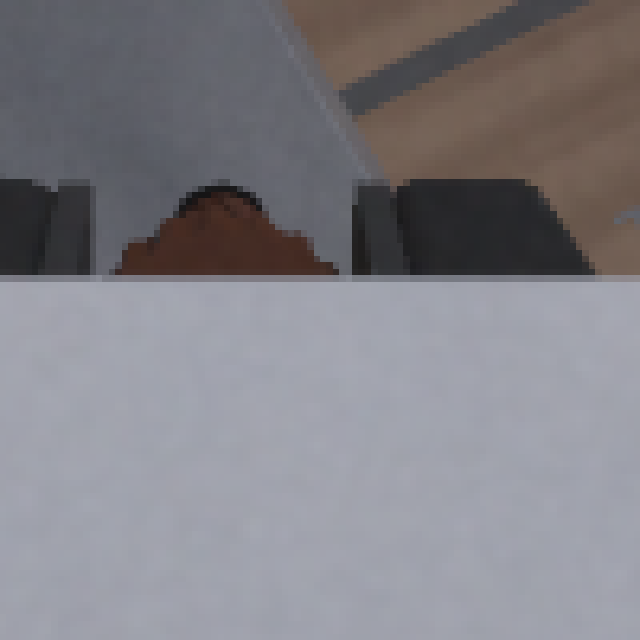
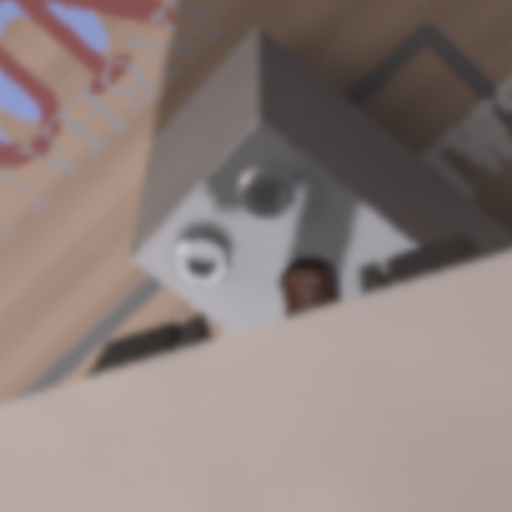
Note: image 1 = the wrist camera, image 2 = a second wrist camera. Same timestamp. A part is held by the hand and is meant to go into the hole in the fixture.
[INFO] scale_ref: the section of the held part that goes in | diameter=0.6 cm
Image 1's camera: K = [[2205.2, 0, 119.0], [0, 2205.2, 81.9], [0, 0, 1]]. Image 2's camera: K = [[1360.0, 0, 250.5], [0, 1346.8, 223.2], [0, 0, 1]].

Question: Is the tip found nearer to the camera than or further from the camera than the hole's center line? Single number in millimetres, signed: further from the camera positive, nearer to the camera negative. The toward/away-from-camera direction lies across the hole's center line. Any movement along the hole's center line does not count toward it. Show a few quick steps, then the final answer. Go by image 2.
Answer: Image 2: tip at [310, 291], hole at [310, 283]
Image 1: tip at [220, 239], hole at [220, 233]
Let g be the gap along the axis, d the offset away from image 2's camera, and s the offset to the right in image 2
s ≈ 0.0 mm
In image 2 it looks 0.8 mm out along the axis: 0.45 g + 0.89 d = 0.8
In image 1 it looks 0.4 mm out along the axis: 0.21 g - 0.95 d - 0.22 s = 0.4
Solving: g = 1.8 mm, d = 0.0 mm
So: 0.0
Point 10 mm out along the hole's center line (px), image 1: [220, 268]
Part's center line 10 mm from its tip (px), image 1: [221, 275]
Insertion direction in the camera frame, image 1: [0.04, -0.14, 0.99]
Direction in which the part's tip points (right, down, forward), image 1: [0.04, -0.14, 0.99]
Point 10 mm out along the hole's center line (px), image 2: [314, 329]
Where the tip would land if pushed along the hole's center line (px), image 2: [310, 283]
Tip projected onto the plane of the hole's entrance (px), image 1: [220, 233]
